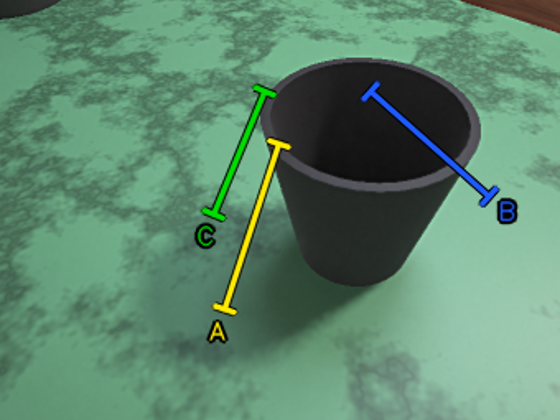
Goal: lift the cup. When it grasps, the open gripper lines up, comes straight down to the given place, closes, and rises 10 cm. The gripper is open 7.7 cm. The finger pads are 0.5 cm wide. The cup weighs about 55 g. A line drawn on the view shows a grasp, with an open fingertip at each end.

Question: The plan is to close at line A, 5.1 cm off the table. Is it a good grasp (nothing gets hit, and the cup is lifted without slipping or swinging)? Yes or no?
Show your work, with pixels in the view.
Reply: Open fingertips: (224, 309) and (278, 143)
Way in: a finger hits the cup at (280, 92).
Answer: No
